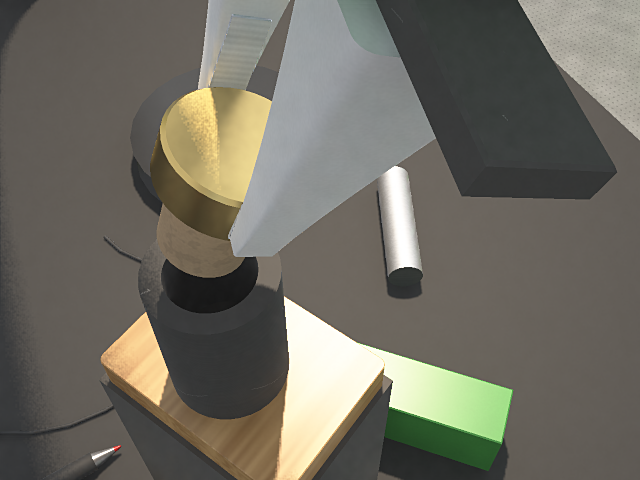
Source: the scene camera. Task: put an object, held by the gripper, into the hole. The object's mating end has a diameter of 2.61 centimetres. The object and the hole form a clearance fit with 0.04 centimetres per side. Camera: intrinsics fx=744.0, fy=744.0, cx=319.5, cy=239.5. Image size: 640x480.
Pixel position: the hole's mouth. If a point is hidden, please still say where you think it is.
(209, 271)

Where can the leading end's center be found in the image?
(202, 238)

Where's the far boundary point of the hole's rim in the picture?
(201, 234)

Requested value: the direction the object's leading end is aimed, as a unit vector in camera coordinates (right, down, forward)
[-0.35, 0.57, 0.74]

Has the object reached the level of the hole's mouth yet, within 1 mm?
No

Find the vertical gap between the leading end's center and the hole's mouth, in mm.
13.9

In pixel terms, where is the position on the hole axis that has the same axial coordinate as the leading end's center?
(203, 242)

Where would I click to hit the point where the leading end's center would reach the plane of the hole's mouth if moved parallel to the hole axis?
(209, 268)

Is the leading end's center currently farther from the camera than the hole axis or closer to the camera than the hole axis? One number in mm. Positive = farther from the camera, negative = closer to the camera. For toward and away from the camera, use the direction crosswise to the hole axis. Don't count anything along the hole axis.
+1.1

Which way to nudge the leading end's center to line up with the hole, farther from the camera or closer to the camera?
Closer

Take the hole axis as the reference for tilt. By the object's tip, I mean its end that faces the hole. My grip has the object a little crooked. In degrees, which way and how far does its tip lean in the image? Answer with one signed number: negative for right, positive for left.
20°

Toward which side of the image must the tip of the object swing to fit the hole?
Right
